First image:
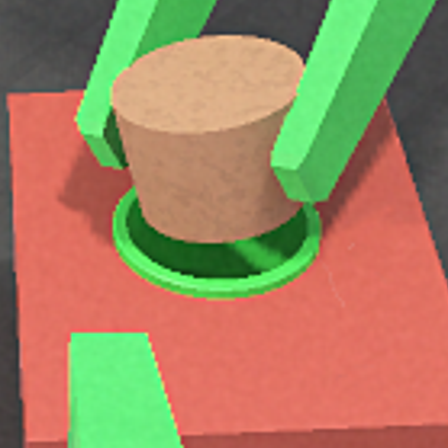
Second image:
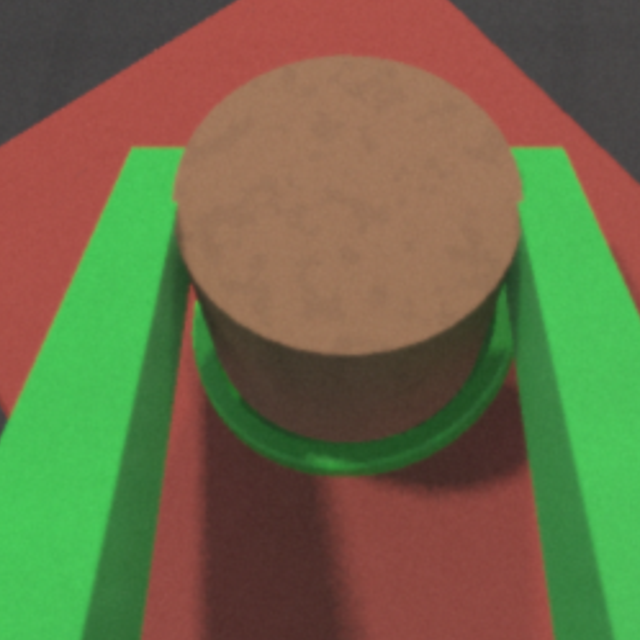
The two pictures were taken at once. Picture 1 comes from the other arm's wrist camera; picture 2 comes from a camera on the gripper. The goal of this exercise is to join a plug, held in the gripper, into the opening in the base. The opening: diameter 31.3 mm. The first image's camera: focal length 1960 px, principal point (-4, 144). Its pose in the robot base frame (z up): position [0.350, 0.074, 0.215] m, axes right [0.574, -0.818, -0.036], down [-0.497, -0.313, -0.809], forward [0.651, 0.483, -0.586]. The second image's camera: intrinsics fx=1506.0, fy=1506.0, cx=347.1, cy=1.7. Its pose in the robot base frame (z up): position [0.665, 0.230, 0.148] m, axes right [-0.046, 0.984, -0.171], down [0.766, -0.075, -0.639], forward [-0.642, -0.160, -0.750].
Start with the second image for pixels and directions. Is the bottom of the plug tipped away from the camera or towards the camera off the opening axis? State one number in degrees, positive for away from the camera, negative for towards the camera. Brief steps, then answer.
Bottom at (347, 312)
20 mm back along its center line: (347, 210)
If it were straight, that would be at (311, 210)
The difference has a component of 10.3 px towards the camera
At about 8.8 px/mm, that's 10.3 / 8.8 = 1.2 mm
Its back end leans asin(1.2 / 20) = 3° that way, so its bottom points away from the camera
Answer: 3
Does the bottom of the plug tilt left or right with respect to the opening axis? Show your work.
Bottom at (347, 312)
20 mm back along its center line: (347, 210)
If it were straight, that would be at (311, 210)
The difference has a component of 33.9 px right
At about 10.55 px/mm, that's 33.9 / 10.55 = 3.2 mm
Its back end leans asin(3.2 / 20) = 9° that way, so its bottom points left
Answer: left
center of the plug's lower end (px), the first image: (223, 196)
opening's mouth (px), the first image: (216, 222)
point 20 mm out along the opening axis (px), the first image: (220, 128)
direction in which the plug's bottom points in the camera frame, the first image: [0.17, 0.85, 0.49]
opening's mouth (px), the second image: (352, 308)
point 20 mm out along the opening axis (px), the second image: (318, 209)
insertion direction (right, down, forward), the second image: [0.17, 0.64, 0.75]
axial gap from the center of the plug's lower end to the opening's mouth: 3.9 mm
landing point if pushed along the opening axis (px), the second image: (353, 329)
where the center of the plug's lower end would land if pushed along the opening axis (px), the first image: (222, 214)
